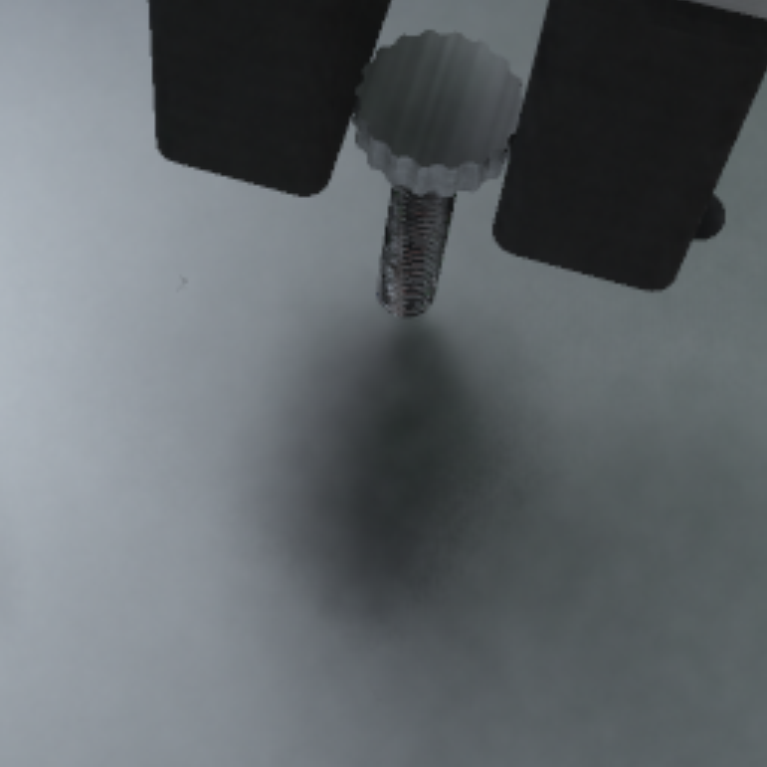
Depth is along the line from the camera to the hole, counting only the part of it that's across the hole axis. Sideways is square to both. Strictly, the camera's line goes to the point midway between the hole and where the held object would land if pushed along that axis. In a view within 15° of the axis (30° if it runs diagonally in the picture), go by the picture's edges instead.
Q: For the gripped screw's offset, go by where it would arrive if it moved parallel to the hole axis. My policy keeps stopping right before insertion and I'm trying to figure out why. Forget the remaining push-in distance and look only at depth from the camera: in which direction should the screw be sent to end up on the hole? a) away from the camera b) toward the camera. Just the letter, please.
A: a

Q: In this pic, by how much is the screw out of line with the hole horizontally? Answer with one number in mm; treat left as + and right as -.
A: +16.9 mm

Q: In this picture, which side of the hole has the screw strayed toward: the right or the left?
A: It has strayed toward the left.

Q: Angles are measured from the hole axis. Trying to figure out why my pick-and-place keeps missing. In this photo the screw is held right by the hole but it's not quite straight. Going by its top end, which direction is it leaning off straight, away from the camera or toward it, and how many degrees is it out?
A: Toward the camera, 2°

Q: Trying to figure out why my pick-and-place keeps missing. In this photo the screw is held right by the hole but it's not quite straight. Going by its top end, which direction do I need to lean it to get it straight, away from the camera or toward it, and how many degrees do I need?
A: Away from the camera, 2°

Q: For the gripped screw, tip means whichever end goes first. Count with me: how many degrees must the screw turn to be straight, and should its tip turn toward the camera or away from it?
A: 2 degrees, toward the camera.
